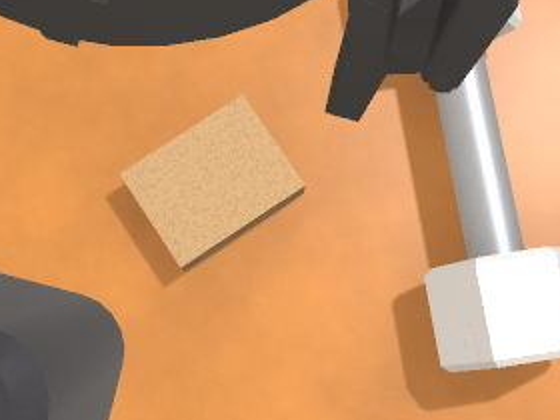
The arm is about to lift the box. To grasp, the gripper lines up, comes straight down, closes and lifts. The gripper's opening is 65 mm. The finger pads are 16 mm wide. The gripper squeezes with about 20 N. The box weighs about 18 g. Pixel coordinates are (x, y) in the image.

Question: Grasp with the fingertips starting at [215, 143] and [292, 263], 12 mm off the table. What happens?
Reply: A finger hits the box on the way in.
